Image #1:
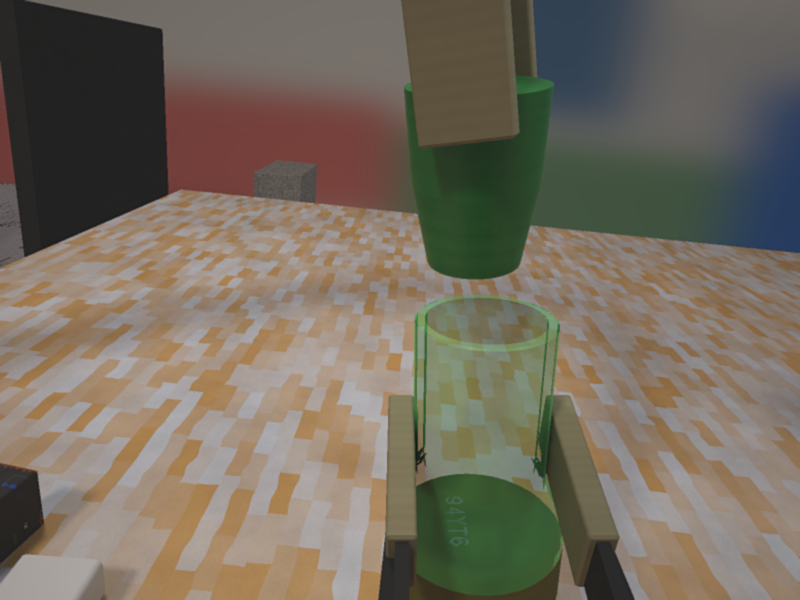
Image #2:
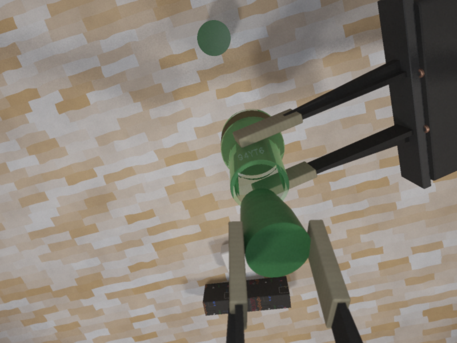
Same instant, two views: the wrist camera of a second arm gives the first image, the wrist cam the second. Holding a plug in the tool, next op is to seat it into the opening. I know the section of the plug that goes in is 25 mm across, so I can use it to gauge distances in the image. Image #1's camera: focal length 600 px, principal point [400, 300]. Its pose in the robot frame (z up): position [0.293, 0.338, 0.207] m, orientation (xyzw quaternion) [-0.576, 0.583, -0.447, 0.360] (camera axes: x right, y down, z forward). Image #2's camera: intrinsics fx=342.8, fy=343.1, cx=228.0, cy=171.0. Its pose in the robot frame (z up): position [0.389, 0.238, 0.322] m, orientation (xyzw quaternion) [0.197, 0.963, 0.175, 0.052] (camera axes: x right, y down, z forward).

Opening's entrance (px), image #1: [486, 318]
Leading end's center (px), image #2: [259, 205]
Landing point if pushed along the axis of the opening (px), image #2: [257, 193]
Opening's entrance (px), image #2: [259, 187]
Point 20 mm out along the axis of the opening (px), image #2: [263, 208]
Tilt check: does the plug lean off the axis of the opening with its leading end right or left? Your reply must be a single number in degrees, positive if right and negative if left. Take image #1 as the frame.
1
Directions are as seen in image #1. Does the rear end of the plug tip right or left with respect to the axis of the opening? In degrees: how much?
Left, 1 degree
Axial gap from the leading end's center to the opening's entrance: 12.3 mm
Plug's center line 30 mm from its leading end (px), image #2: [275, 244]
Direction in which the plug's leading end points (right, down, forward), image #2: [-0.13, -0.43, 0.89]
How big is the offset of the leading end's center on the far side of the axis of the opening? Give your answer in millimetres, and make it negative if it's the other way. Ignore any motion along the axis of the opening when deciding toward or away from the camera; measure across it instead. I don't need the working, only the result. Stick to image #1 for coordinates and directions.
1.5
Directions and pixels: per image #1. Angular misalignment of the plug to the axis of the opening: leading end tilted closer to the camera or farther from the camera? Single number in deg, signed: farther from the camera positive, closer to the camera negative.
7
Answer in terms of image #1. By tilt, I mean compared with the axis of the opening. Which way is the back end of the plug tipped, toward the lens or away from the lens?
Toward the lens
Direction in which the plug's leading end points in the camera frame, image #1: [0.03, 0.89, 0.46]
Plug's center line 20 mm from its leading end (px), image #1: [475, 162]
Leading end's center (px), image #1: [473, 259]
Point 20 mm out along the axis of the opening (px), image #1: [491, 225]
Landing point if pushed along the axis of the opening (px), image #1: [471, 315]
